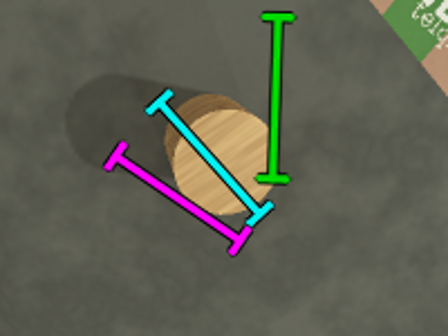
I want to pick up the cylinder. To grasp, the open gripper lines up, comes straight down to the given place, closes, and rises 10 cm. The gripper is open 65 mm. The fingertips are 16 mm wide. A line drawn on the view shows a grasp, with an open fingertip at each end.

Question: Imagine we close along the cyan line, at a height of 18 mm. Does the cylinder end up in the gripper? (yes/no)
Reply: yes
